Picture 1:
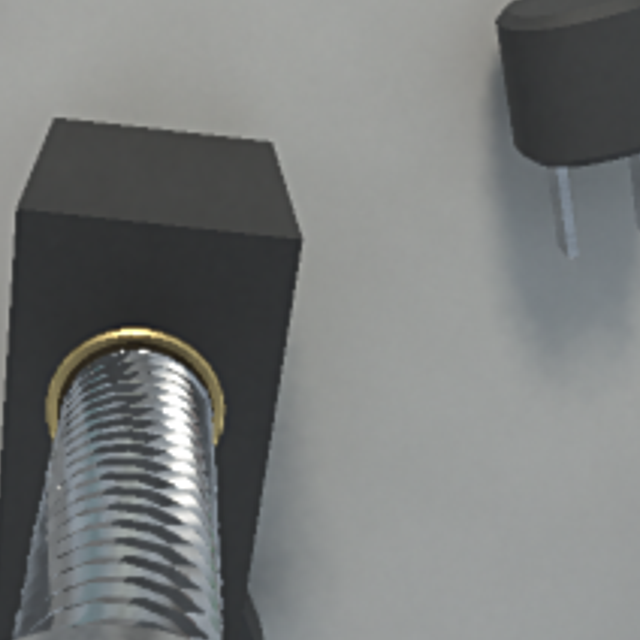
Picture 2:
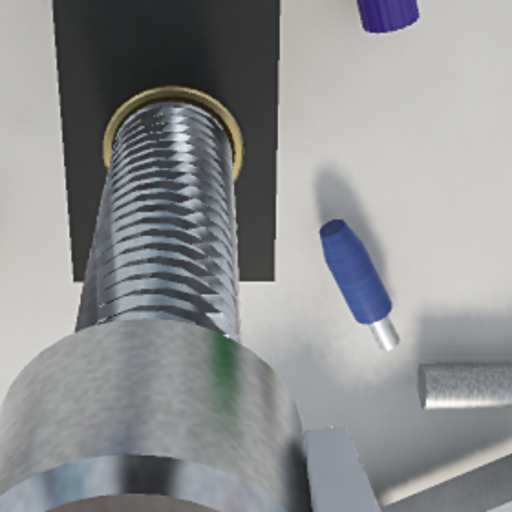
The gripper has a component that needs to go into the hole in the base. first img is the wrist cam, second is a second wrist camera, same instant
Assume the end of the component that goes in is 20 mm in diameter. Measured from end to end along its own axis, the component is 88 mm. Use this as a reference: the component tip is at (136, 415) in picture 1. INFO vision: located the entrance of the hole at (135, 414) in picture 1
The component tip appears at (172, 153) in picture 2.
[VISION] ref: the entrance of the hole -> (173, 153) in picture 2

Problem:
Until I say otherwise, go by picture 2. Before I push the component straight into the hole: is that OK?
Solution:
Yes. It's lined up and straight, so push it straight in.
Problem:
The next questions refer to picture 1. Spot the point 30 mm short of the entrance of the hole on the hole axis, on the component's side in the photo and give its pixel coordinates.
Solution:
(127, 534)
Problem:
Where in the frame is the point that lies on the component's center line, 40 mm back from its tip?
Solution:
(123, 588)
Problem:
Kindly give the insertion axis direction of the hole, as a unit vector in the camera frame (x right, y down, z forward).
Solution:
[-0.01, -0.40, 0.92]
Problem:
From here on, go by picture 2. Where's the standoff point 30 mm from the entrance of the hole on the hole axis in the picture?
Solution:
(165, 248)
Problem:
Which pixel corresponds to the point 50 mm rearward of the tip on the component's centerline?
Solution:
(158, 338)
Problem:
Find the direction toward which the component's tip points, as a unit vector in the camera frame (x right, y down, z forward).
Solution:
[0.00, -0.40, 0.92]
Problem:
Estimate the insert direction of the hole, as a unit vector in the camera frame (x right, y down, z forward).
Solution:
[0.01, -0.40, 0.92]
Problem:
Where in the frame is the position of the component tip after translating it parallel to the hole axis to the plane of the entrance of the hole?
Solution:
(172, 152)
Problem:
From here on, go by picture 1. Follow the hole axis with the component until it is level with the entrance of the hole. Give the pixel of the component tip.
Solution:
(136, 414)
